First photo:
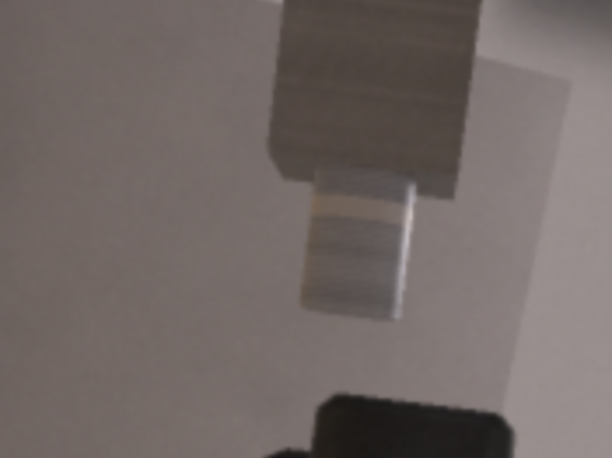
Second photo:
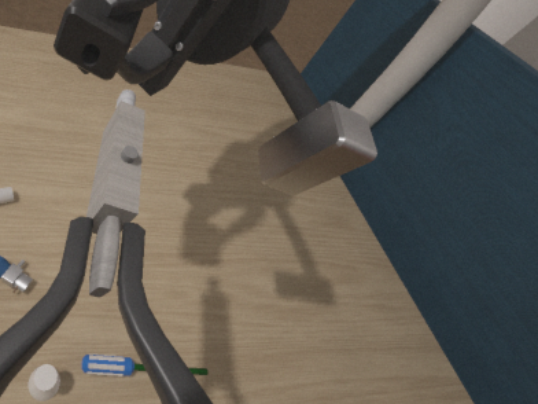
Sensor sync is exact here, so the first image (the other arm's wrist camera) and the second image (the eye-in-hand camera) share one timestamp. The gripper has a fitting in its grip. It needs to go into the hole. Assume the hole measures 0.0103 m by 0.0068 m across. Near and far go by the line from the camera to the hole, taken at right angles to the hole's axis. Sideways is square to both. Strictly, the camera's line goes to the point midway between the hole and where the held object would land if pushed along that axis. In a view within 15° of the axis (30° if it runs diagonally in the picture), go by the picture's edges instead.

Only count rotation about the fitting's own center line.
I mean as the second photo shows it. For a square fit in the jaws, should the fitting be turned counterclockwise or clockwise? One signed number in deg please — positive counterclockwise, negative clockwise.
19.7
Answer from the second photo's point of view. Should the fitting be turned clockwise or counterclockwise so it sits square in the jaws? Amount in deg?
counterclockwise, 19.7°
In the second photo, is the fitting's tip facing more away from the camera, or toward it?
away
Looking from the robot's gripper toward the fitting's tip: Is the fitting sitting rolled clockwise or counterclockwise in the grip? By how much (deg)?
clockwise, 19.7°
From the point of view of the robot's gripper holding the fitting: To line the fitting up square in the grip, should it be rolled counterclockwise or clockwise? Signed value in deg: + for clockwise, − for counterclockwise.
-19.7
